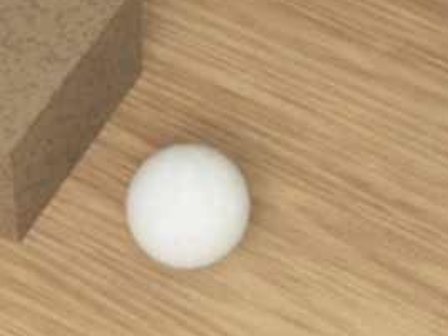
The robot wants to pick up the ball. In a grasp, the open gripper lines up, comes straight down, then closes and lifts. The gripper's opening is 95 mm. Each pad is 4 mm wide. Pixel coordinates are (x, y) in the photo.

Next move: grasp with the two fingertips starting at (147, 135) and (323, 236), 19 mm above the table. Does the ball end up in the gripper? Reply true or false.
false
